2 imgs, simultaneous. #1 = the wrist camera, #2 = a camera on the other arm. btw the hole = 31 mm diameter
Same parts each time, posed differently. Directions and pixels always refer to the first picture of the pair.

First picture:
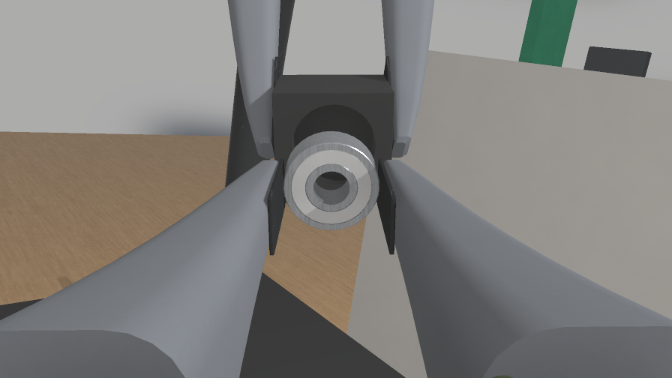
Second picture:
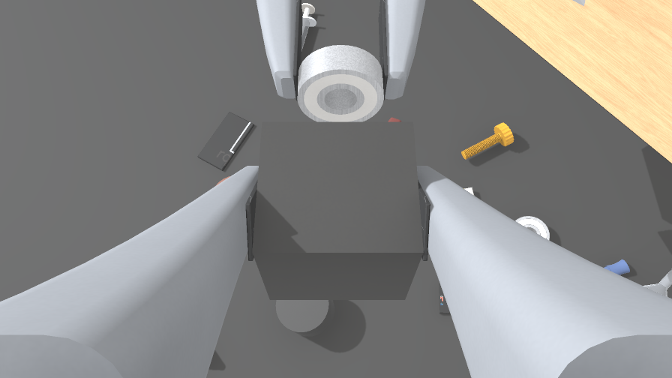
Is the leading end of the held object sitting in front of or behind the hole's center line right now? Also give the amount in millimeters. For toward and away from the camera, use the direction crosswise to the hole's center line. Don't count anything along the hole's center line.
behind, 2.6 mm
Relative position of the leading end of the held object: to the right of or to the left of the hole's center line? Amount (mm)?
left, 1.5 mm
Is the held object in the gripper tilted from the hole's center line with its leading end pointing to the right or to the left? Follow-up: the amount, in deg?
0 deg
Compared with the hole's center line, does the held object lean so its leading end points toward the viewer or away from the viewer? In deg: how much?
toward, 3 deg
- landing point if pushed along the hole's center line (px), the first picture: [330, 152]

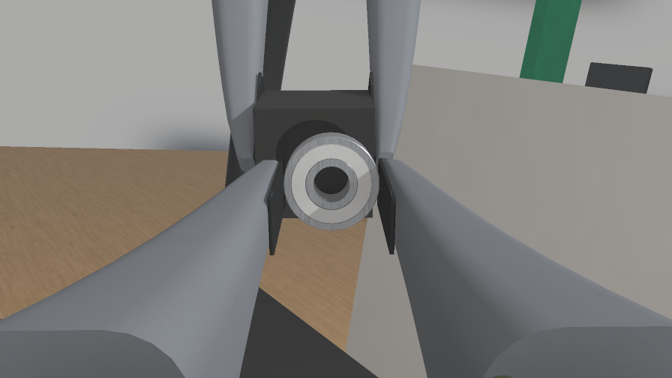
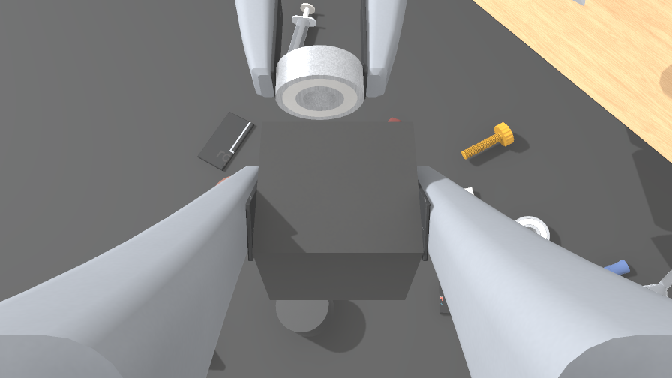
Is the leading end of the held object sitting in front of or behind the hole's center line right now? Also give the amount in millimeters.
in front, 1.0 mm
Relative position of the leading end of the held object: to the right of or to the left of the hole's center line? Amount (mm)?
right, 5.7 mm
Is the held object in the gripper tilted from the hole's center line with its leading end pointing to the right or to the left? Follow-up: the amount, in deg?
left, 1 deg
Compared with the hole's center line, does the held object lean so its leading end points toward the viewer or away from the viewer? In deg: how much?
away, 7 deg
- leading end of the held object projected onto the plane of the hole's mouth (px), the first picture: [330, 158]

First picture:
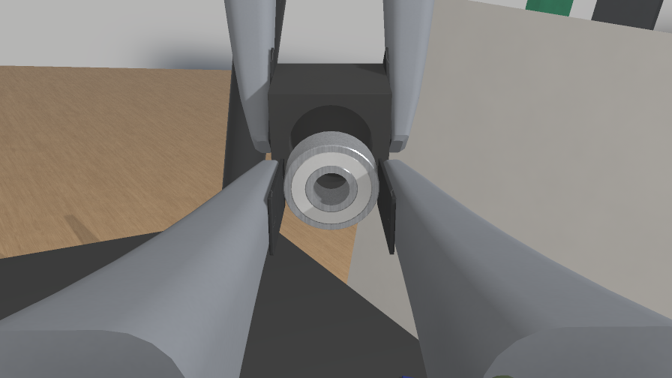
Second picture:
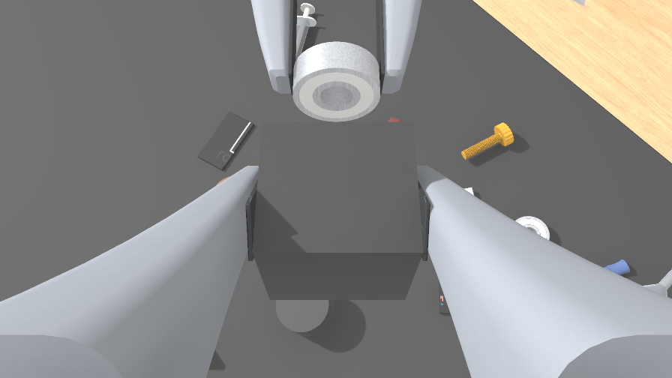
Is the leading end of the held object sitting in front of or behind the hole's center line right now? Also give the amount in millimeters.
0.0 mm
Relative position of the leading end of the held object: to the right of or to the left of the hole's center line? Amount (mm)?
0.0 mm
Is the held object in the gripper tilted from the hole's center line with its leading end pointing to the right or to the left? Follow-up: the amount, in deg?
0 deg
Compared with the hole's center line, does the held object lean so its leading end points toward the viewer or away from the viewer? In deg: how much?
0 deg
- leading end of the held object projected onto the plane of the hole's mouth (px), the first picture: [330, 145]

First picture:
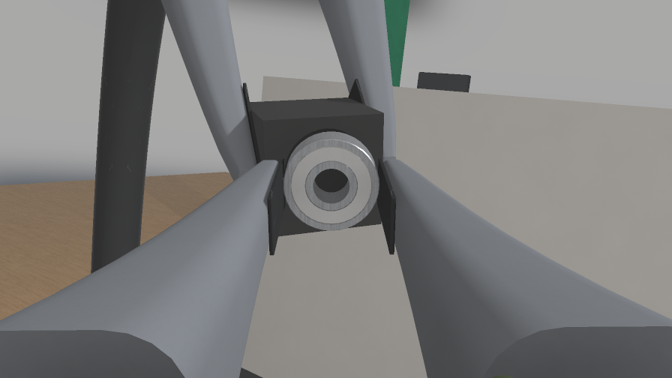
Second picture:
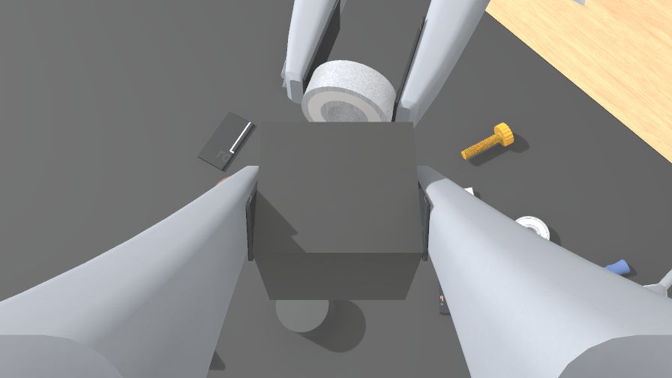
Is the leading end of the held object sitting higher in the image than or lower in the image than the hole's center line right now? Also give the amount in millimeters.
higher, 2.3 mm
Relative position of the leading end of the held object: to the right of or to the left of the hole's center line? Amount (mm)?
left, 2.6 mm
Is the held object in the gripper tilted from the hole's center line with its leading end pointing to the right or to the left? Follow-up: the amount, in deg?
right, 17 deg
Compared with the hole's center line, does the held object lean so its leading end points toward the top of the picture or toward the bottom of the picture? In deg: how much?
0 deg
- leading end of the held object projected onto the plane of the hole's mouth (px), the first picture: [319, 165]

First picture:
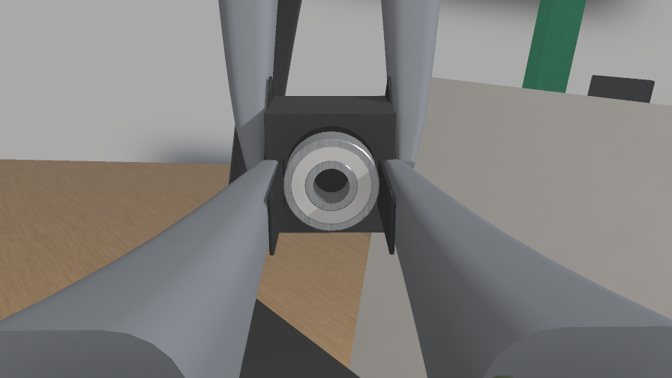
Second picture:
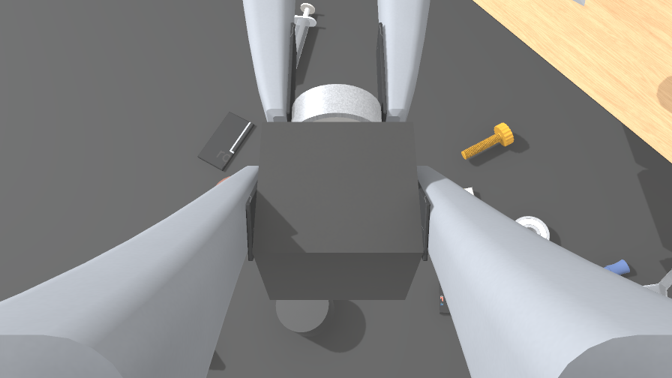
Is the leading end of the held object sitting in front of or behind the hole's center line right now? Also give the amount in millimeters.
0.0 mm
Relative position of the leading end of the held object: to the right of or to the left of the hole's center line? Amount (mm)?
0.0 mm
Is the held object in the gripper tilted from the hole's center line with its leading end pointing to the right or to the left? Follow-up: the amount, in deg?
0 deg
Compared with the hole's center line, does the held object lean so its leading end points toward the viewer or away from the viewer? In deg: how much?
0 deg
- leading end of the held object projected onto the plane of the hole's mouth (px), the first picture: [331, 170]
